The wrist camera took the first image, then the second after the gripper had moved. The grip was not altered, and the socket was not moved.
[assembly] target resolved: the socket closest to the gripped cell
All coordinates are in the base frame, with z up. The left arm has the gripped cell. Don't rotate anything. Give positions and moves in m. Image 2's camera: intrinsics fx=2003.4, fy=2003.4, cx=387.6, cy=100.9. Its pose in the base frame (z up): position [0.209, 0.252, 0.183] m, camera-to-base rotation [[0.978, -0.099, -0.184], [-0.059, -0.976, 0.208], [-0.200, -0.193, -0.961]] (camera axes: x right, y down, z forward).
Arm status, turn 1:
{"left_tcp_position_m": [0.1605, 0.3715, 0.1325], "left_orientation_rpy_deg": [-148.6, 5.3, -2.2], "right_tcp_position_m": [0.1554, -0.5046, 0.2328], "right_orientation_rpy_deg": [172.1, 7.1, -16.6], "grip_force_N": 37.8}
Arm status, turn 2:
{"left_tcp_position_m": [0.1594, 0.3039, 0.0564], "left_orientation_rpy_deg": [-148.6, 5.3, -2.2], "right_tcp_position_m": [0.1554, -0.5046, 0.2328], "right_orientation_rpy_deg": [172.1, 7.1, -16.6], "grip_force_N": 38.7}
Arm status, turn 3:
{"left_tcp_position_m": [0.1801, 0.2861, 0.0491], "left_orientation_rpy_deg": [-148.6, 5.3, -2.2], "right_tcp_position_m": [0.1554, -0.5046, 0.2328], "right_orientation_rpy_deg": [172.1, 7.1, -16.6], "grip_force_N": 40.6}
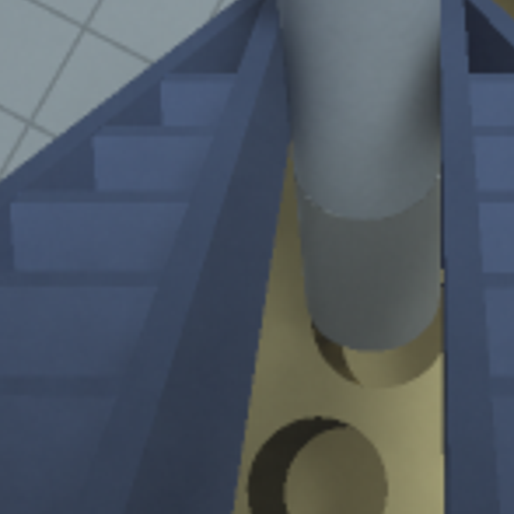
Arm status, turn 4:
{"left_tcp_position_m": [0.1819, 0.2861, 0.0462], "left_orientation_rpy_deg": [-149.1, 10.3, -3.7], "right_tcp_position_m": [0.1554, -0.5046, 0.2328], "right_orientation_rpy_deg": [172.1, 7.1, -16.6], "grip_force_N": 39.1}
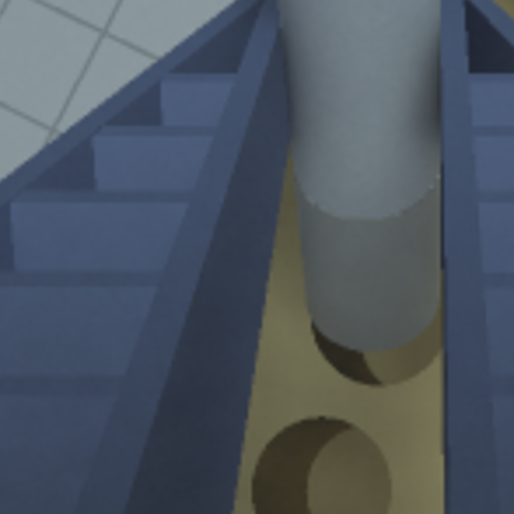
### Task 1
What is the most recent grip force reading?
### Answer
39.1 N
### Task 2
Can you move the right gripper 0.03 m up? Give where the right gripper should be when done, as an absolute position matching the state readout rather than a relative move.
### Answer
[0.1554, -0.5046, 0.2628]
